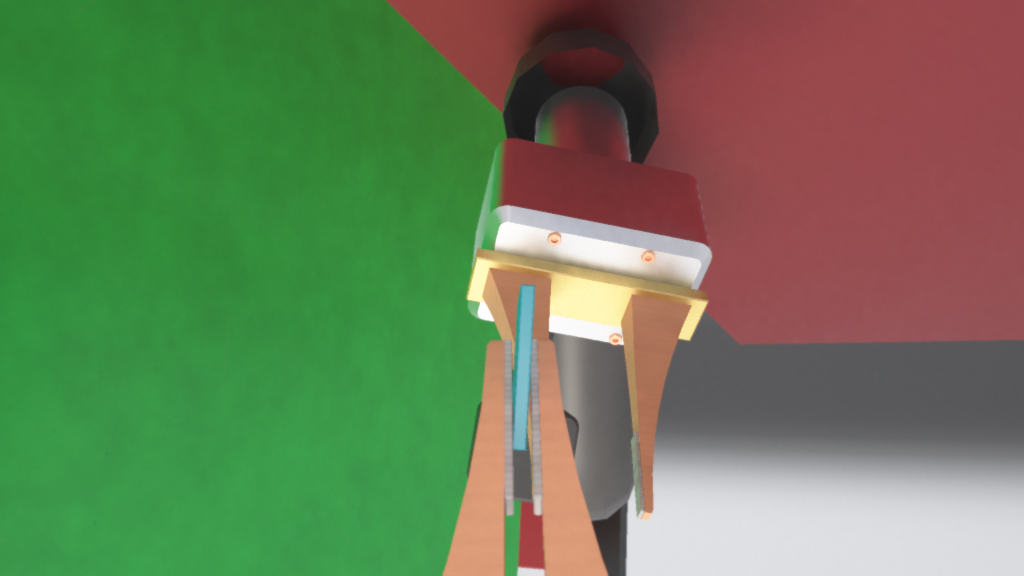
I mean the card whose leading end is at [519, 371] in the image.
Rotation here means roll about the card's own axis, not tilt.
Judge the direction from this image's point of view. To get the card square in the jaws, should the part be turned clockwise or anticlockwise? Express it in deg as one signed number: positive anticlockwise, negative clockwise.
4

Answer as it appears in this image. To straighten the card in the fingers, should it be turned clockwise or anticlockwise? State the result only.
anticlockwise
